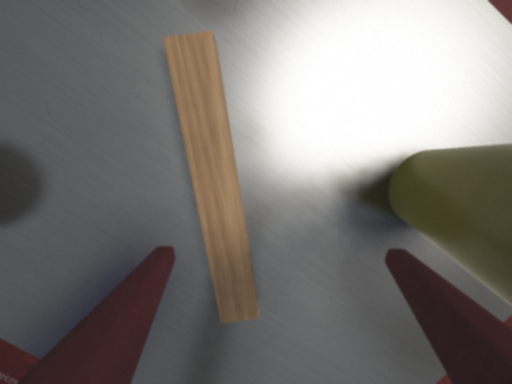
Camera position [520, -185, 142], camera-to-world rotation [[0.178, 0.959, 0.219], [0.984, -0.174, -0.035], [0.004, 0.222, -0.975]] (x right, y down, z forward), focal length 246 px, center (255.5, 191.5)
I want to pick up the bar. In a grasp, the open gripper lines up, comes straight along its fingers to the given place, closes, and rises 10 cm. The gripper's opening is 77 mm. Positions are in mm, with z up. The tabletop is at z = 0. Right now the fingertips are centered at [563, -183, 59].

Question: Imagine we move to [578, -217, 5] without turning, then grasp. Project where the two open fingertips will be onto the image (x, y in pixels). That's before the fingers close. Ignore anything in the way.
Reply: [154, 243] and [283, 245]

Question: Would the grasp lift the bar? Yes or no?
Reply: Yes

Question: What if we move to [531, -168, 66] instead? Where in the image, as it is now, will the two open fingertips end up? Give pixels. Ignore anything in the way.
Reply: [188, 159] and [439, 163]

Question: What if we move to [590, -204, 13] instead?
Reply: [177, 264] and [310, 265]

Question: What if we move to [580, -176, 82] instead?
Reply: [189, 338] and [453, 340]
